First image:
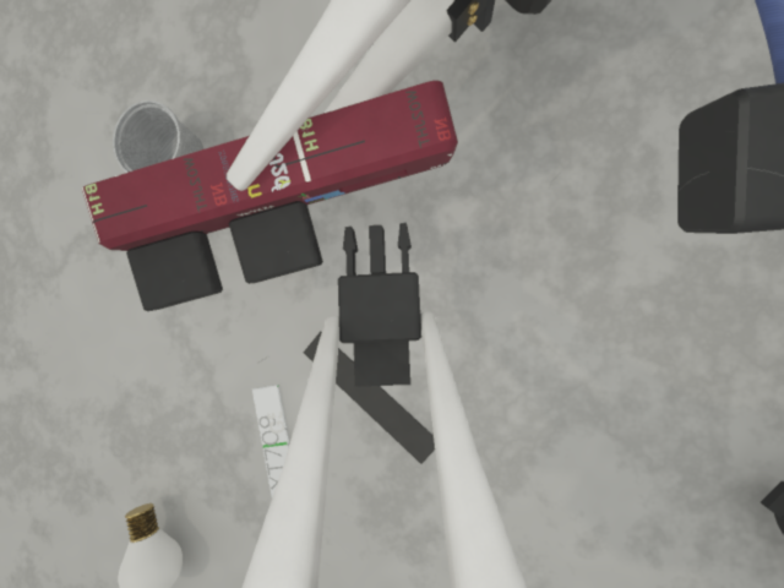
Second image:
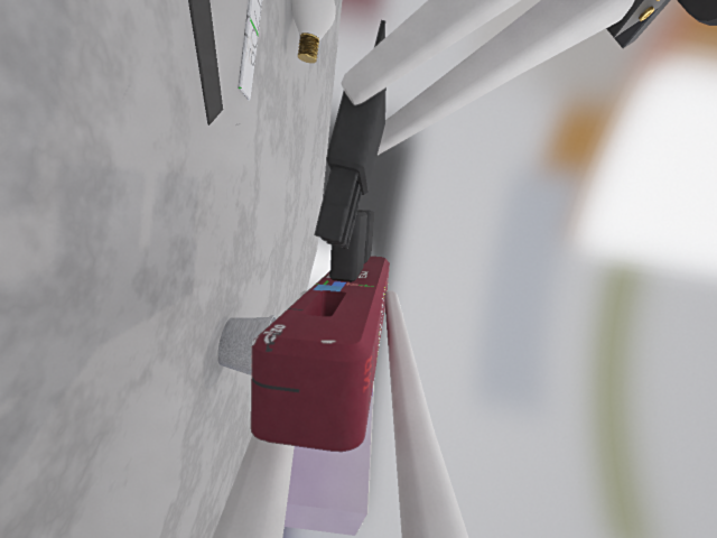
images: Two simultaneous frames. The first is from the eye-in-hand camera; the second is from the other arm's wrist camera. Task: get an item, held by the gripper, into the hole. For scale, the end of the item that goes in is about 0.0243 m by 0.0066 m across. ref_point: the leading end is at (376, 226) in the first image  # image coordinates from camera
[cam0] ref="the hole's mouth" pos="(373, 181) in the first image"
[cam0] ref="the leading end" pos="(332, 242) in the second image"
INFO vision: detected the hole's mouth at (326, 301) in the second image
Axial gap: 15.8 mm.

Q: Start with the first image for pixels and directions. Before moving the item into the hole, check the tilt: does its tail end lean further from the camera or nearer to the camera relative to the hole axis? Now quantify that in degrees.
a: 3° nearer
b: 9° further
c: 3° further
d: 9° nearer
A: d
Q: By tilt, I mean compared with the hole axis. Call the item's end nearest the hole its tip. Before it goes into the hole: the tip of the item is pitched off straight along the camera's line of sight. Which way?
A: Away from the lens
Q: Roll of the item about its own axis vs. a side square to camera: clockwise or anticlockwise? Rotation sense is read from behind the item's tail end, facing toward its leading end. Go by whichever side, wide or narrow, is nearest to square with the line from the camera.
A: anticlockwise
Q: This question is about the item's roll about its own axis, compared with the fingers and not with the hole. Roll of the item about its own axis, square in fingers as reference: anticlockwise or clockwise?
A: anticlockwise
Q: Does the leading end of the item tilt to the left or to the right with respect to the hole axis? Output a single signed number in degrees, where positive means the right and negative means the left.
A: 13
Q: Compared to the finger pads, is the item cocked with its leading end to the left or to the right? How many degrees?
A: 0°
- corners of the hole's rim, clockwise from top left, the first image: (336, 189), (407, 168), (407, 174), (341, 193)
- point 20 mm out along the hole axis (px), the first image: (387, 236)
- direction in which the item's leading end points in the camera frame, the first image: [-0.04, -1.00, 0.09]
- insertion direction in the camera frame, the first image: [-0.26, -0.96, -0.05]
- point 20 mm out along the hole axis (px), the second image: (330, 228)
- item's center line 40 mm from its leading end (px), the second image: (368, 101)
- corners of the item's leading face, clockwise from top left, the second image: (313, 234), (339, 241), (348, 249), (327, 243)
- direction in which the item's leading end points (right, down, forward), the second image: [-0.25, 0.97, -0.01]
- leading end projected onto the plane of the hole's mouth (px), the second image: (329, 299)
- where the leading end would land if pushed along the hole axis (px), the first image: (364, 183)
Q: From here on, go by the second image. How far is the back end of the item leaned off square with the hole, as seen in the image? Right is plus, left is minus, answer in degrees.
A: 11°
